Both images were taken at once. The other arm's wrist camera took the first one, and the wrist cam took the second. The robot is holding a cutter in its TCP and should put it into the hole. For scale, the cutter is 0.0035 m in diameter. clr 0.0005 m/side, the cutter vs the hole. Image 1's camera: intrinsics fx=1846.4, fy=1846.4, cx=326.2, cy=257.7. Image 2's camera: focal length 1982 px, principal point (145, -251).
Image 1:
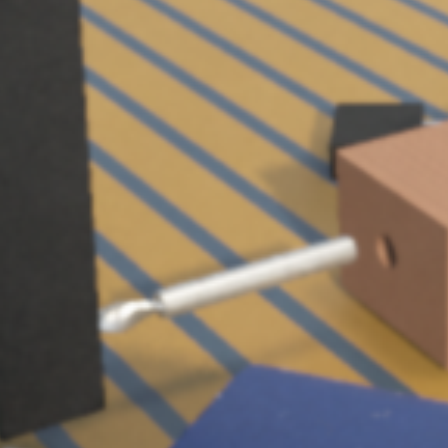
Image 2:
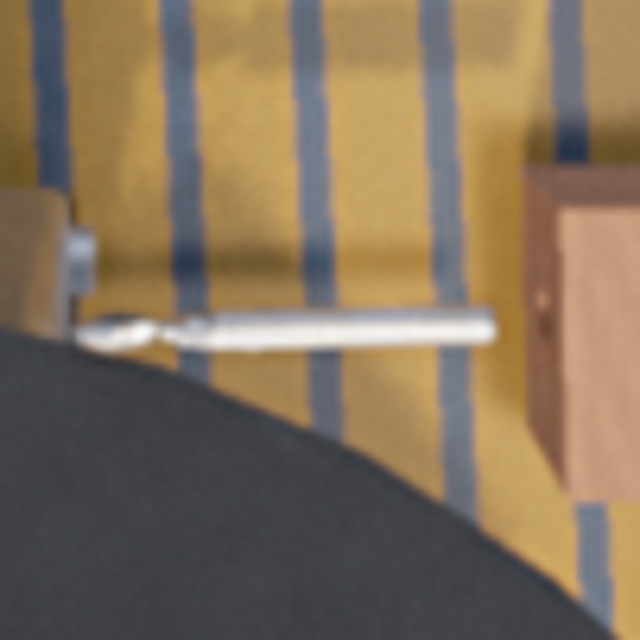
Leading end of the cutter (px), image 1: (351, 248)
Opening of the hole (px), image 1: (386, 251)
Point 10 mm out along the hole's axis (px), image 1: (319, 272)
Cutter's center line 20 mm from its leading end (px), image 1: (210, 290)
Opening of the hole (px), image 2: (544, 316)
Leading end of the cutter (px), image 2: (492, 323)
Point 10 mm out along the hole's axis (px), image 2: (440, 318)
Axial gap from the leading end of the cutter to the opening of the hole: 5.3 mm
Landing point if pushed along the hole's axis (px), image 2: (548, 321)
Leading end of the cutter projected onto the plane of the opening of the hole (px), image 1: (386, 237)

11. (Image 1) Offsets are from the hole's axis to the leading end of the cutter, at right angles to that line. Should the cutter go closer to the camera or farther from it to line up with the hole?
Farther

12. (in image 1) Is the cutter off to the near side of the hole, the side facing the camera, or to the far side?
near

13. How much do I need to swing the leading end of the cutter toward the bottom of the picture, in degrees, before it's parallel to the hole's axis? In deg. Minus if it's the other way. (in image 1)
0.0

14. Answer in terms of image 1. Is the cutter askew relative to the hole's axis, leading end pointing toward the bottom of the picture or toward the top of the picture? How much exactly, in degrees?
0.0 deg
